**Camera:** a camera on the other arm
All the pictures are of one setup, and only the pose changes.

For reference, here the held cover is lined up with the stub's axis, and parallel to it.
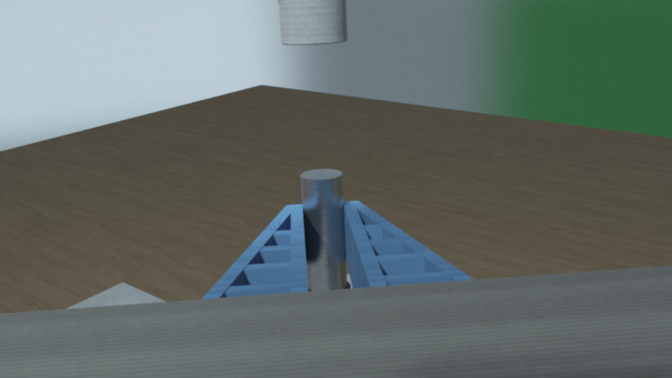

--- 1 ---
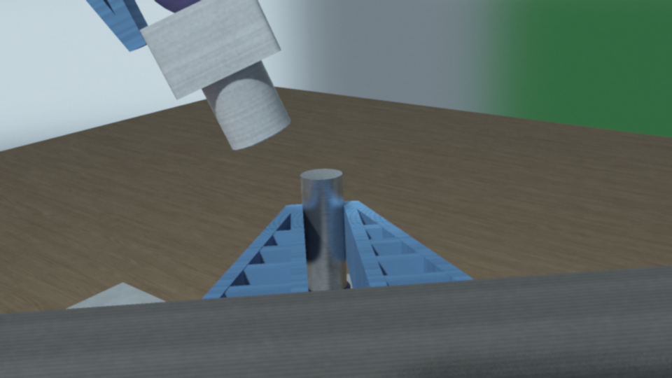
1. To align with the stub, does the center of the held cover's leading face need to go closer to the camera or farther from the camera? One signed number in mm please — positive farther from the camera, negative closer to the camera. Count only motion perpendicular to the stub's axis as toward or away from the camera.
0.1
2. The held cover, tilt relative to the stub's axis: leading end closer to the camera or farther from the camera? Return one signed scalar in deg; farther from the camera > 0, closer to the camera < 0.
0
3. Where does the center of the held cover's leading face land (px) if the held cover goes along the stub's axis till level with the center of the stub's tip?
[265, 177]
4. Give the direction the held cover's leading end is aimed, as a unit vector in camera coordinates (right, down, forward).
[0.41, 0.86, 0.29]

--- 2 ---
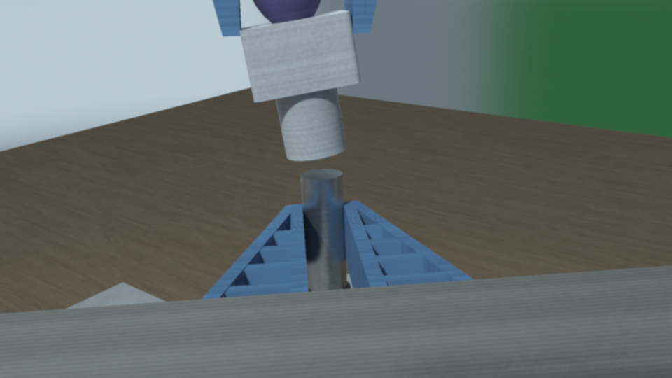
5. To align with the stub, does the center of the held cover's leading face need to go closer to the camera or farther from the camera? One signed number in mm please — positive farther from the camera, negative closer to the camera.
-7.4
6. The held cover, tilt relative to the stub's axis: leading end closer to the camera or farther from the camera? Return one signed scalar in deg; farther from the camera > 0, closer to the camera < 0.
0
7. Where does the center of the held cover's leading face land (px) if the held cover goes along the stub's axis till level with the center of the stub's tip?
[317, 167]
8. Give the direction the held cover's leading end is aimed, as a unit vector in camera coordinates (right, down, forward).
[0.17, 0.94, 0.29]

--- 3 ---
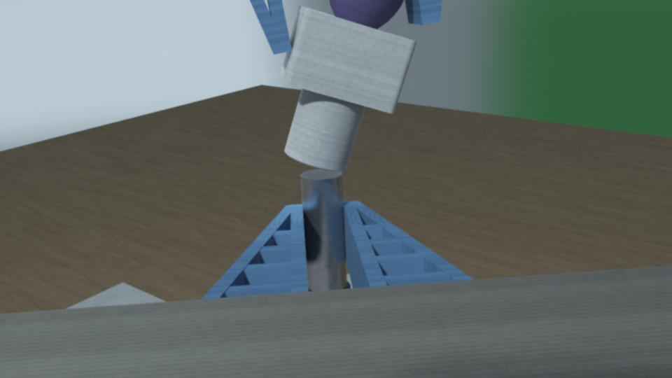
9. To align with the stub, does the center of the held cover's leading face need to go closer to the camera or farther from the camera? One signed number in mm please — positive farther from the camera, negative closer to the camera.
3.1
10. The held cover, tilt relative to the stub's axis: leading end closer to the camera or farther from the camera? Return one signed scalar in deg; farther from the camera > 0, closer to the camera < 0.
0
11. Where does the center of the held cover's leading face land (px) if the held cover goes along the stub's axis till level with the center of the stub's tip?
[316, 177]
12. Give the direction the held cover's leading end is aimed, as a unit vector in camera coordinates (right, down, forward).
[-0.28, 0.93, 0.25]

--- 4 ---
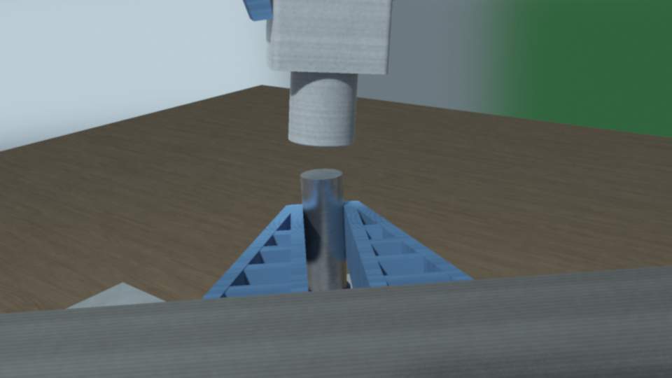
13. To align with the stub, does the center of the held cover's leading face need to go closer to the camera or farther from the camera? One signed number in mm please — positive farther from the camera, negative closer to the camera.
4.2
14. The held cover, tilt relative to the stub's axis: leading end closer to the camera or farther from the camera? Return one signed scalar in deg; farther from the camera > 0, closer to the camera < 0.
-2
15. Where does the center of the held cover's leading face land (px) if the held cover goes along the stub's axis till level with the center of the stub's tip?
[323, 178]
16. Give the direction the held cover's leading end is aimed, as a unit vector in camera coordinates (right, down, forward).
[-0.05, 0.97, 0.25]
